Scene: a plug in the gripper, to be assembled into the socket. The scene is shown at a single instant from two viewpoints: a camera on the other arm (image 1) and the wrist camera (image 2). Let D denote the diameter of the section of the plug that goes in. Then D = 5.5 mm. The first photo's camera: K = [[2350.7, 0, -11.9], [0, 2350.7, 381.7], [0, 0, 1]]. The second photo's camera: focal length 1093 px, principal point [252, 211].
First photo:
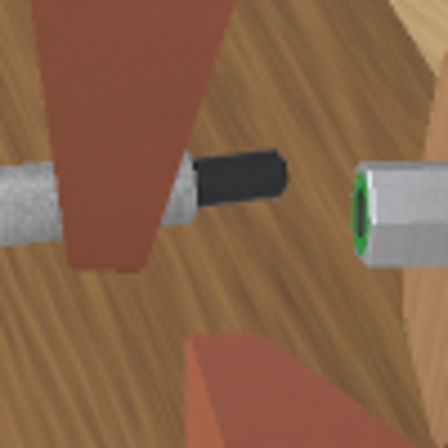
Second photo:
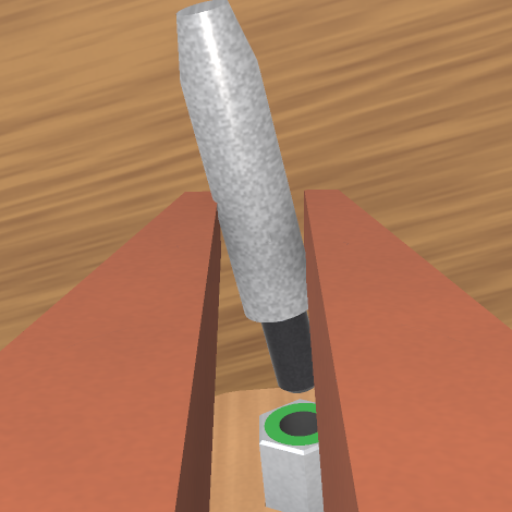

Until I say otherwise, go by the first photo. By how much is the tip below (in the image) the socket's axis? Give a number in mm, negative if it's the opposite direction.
-4.7

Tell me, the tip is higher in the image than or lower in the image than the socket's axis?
higher

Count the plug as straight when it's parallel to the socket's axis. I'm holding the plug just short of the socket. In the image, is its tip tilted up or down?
Up

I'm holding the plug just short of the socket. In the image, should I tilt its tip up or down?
Down

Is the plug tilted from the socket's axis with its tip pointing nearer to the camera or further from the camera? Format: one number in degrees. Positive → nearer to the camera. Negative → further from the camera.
-6.2

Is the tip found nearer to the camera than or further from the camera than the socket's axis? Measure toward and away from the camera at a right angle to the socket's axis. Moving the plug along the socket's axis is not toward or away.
nearer

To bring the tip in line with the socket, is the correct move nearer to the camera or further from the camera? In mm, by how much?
further, 3.2 mm

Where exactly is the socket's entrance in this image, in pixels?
[360, 213]

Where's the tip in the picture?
[283, 172]

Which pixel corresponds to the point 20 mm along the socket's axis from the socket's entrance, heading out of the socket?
[183, 216]

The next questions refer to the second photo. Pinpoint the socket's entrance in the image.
[301, 423]

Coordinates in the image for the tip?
[301, 384]

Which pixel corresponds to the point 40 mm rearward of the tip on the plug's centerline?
[217, 65]

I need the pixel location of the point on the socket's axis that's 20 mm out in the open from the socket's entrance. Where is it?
[289, 283]

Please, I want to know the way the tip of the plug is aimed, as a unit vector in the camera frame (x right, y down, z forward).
[0.24, 0.90, 0.36]

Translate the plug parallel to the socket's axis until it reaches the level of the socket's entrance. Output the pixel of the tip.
[307, 449]

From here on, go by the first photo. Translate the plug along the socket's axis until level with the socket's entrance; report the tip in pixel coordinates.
[366, 171]

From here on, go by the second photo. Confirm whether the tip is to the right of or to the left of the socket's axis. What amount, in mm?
right, 0.4 mm

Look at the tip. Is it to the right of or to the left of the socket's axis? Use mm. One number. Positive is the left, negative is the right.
-0.4
